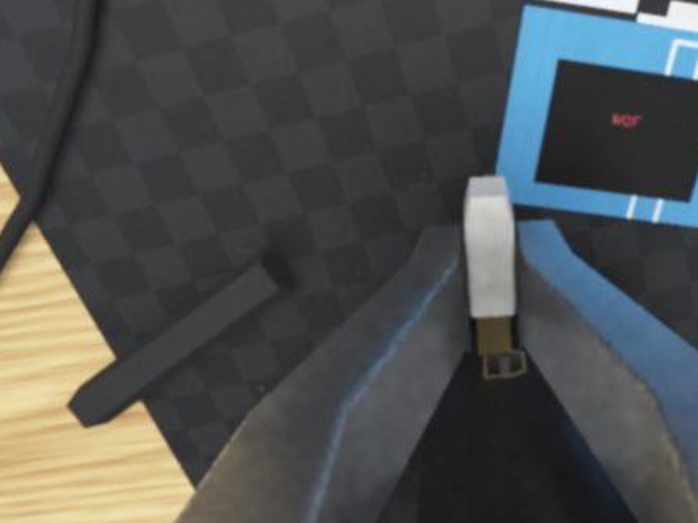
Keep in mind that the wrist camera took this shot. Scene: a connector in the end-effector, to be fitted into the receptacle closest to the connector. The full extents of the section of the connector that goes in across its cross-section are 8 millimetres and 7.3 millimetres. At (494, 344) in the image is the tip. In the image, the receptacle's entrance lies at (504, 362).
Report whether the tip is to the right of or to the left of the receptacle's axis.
Left
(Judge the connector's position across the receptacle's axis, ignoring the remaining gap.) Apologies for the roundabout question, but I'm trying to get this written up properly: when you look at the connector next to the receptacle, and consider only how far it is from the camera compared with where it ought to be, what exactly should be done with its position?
Move it closer to the camera
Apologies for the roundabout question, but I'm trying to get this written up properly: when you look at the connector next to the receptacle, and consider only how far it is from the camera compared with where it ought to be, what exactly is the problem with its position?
It's too far from the camera
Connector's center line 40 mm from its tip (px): (487, 188)
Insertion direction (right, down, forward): [0.03, 0.88, 0.47]
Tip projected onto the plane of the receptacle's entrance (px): (494, 354)
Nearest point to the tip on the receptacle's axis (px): (504, 352)
